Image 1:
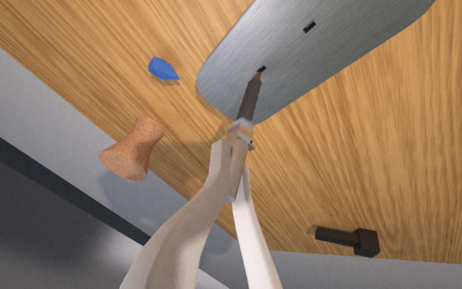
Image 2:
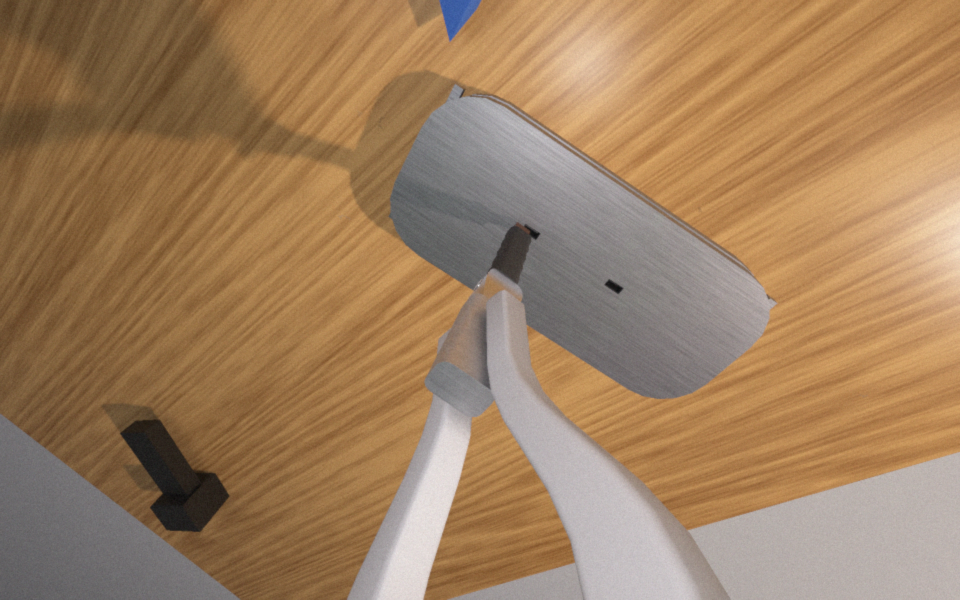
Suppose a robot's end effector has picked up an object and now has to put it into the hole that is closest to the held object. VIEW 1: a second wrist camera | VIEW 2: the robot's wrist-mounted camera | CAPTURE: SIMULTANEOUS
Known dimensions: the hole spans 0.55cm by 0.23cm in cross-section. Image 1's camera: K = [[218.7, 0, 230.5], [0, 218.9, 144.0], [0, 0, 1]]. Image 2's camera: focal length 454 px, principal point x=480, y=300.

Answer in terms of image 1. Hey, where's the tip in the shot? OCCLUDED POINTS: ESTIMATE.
x=257, y=74

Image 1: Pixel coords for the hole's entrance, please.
x=261, y=69

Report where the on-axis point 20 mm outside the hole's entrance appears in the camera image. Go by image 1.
x=255, y=88

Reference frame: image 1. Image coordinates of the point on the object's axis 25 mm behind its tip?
x=249, y=99

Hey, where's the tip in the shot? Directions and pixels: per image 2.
x=522, y=228

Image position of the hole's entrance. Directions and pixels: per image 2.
x=530, y=231

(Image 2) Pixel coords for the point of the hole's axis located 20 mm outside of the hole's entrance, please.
x=523, y=254

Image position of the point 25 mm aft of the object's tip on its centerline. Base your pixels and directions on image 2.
x=510, y=256

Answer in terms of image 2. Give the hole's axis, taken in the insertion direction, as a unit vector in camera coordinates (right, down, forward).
[0.20, -0.45, 0.87]

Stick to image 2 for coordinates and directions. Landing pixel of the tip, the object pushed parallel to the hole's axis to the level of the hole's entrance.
x=522, y=226

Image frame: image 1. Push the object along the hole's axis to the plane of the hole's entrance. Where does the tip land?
x=257, y=73

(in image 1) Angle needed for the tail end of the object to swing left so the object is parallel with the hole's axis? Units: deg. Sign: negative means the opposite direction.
0

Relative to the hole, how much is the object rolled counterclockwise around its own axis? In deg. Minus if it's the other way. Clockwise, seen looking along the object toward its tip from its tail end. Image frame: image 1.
-3

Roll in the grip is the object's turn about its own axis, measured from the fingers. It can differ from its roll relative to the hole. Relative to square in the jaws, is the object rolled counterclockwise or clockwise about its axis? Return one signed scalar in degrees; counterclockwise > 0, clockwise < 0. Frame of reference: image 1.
+12

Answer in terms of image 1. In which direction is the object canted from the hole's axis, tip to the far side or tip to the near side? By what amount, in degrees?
0°

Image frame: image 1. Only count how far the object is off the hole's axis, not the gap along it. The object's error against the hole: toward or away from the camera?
Away

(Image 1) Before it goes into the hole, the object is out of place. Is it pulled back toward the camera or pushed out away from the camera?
Pushed out

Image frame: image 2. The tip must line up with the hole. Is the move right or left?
right

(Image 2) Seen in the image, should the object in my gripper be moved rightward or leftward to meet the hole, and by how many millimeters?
Rightward, 3.1 mm
